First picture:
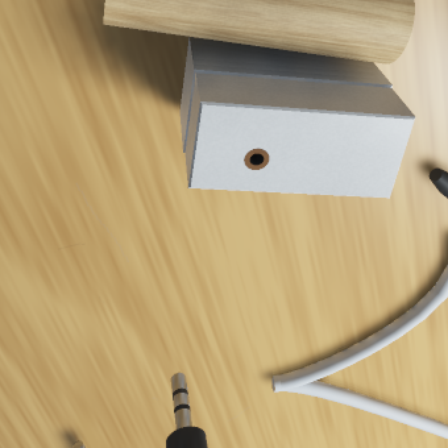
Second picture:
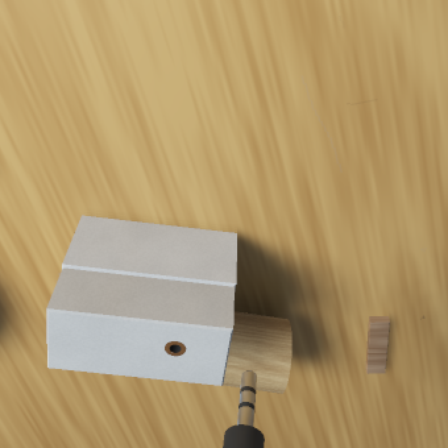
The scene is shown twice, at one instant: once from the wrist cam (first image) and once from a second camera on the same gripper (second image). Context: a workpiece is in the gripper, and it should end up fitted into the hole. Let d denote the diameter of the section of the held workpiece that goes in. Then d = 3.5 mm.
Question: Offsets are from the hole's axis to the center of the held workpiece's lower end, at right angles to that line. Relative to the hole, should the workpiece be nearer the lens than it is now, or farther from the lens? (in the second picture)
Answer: Farther
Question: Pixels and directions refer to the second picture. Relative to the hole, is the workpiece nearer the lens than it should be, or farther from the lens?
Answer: Nearer
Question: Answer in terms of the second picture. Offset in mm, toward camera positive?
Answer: 36.3 mm
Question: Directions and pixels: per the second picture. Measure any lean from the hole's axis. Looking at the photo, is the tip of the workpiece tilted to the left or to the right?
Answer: To the right.
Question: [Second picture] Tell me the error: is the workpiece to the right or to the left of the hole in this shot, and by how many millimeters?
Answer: To the right, 19.9 millimeters
